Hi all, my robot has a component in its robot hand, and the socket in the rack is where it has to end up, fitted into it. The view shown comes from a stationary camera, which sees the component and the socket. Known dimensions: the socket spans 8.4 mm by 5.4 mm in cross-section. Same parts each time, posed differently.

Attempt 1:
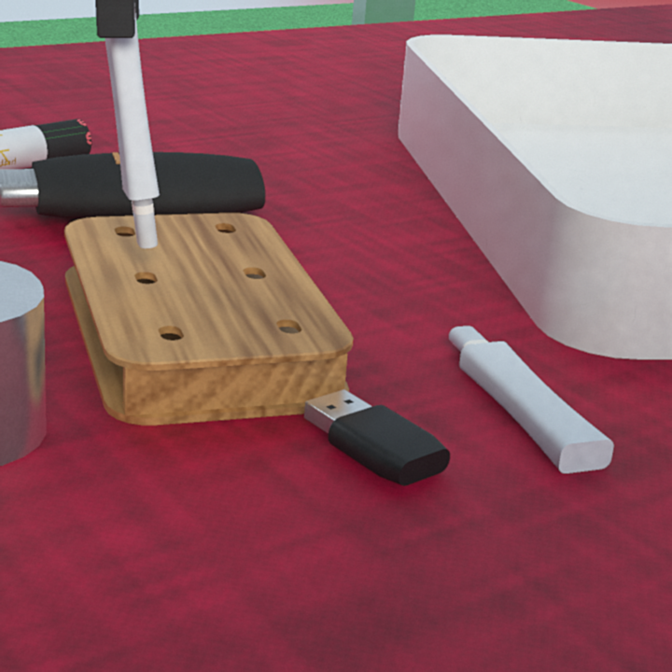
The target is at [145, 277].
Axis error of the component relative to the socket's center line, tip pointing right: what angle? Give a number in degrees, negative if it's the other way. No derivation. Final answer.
7.8

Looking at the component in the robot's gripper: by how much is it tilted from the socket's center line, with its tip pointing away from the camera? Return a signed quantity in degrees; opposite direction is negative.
-1.8

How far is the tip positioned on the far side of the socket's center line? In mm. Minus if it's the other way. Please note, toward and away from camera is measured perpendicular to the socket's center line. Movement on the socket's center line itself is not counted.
0.1
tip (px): [147, 243]
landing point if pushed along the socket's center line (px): [146, 277]
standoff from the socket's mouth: 9.4 mm

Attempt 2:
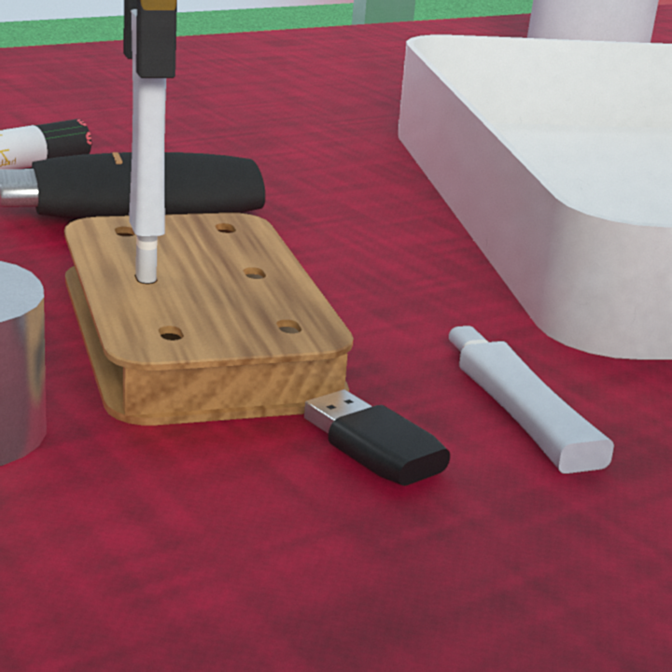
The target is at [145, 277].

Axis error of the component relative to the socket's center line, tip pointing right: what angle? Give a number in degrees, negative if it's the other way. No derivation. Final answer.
0.0

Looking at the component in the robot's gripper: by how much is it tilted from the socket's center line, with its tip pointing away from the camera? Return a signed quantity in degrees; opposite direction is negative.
0.0

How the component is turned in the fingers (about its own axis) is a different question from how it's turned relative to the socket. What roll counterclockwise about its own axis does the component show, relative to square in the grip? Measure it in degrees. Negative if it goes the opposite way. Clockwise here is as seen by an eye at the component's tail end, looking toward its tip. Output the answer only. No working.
0.0

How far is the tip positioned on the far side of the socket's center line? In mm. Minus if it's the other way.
0.0
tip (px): [146, 277]
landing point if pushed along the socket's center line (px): [145, 277]
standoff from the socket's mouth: 0.2 mm

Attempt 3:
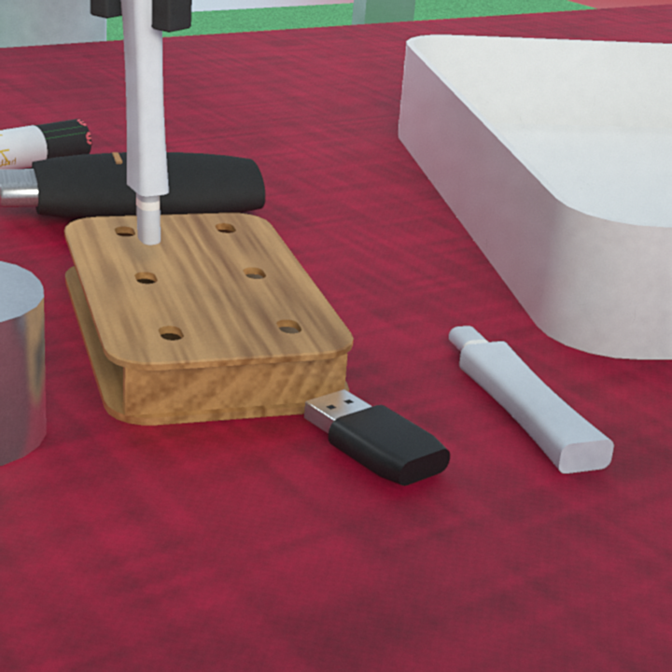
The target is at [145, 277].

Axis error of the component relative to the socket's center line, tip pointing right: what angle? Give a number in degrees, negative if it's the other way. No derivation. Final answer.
2.6

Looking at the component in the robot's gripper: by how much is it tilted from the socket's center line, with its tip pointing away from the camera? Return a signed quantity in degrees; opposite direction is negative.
-0.7

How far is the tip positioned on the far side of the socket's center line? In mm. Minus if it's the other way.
-1.2
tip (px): [149, 240]
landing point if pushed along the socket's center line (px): [148, 279]
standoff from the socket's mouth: 10.9 mm

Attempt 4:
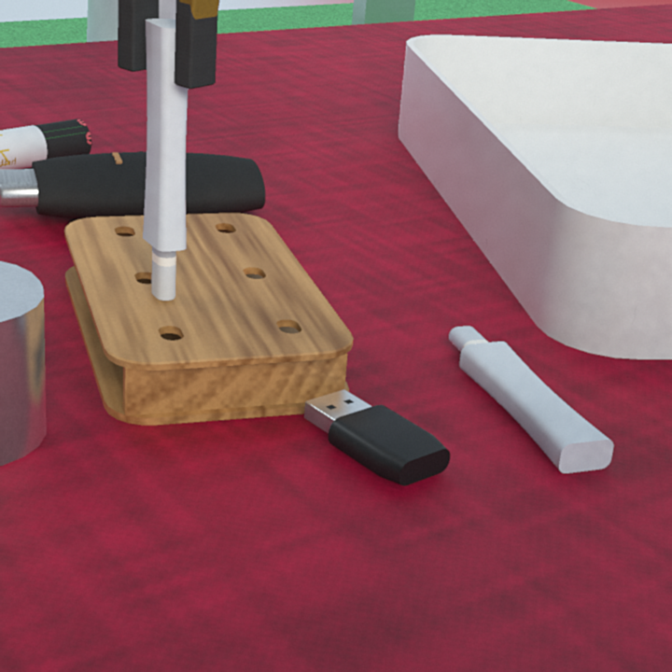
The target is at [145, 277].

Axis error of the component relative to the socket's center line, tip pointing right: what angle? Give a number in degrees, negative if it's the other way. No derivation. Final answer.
0.2

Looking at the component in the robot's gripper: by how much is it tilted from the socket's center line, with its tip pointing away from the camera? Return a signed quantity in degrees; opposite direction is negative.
-2.5

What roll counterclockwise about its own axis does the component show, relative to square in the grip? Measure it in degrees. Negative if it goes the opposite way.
-21.8

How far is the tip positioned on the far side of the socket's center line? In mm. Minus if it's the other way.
-12.2
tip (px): [163, 295]
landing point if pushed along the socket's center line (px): [163, 296]
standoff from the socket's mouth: 0.3 mm

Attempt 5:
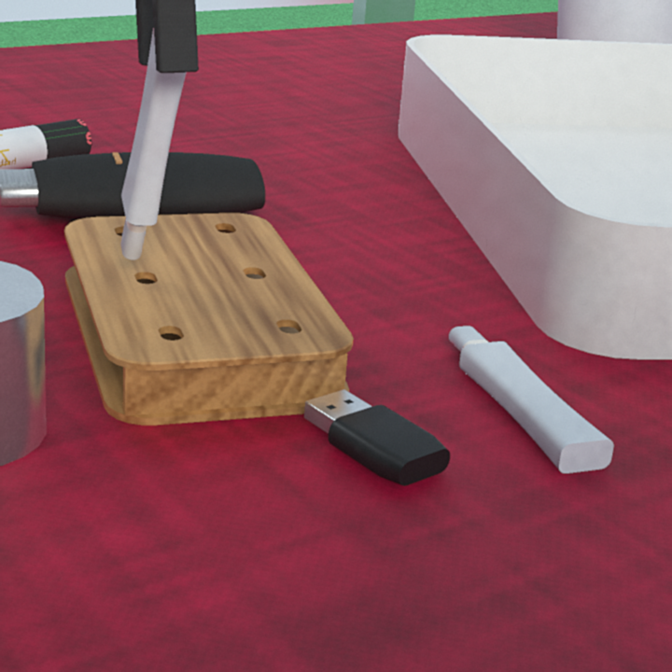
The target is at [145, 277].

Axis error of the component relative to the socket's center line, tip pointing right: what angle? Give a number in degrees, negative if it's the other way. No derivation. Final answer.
-8.2

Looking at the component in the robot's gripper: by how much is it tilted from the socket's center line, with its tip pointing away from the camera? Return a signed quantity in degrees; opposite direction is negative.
18.6

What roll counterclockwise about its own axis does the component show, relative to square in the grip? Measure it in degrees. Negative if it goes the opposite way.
2.1

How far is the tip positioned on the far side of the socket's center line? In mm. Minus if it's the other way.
-0.5
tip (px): [130, 250]
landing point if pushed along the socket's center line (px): [130, 278]
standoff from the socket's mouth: 7.7 mm

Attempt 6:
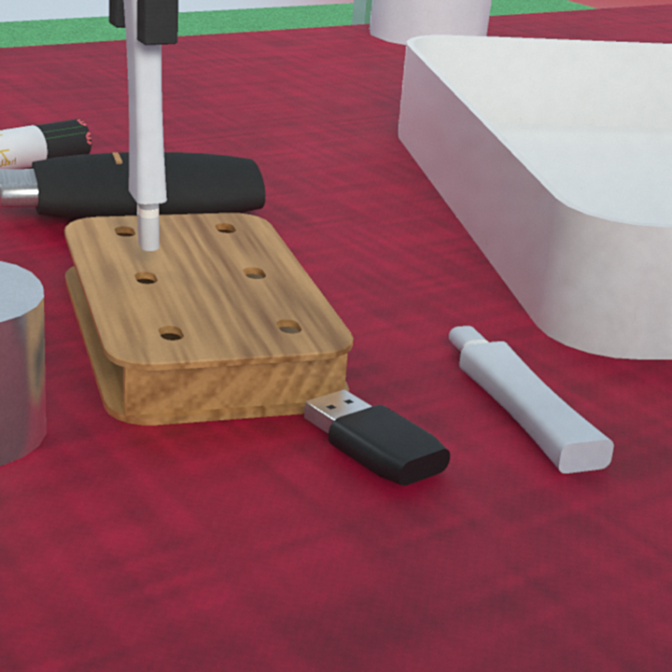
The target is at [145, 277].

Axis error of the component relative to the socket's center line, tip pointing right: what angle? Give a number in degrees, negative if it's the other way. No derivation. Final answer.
2.3

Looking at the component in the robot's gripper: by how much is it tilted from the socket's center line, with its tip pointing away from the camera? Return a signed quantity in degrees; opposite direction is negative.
0.3

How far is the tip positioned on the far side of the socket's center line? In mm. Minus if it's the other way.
4.6
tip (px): [148, 246]
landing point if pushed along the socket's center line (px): [148, 271]
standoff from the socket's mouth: 7.0 mm

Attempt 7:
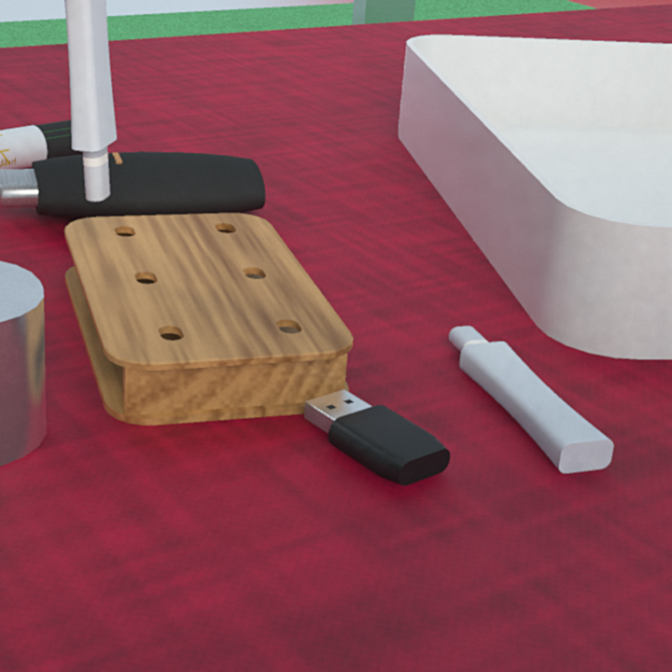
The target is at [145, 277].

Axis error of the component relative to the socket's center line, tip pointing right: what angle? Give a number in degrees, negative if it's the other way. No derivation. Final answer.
3.5

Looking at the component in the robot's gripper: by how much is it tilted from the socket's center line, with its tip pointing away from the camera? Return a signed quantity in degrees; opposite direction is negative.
0.0

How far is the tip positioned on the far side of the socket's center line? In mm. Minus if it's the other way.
1.9
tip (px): [98, 196]
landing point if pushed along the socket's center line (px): [98, 274]
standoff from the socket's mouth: 21.1 mm

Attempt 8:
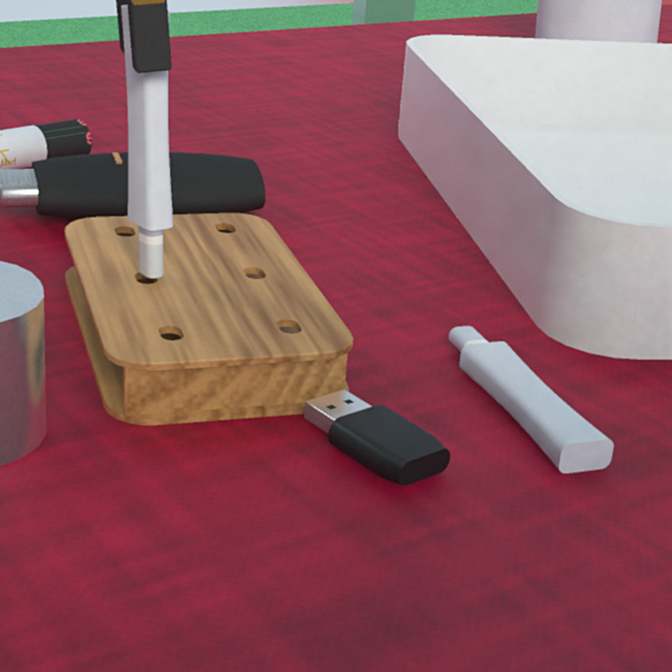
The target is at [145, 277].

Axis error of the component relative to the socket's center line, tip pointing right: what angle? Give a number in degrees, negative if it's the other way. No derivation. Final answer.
2.2

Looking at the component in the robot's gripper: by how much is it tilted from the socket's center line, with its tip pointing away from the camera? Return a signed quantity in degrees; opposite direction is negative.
-2.0

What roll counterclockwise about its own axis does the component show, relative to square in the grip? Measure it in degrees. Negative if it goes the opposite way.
18.4

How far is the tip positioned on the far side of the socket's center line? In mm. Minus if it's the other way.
0.1
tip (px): [151, 273]
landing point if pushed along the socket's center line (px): [151, 277]
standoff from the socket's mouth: 1.2 mm
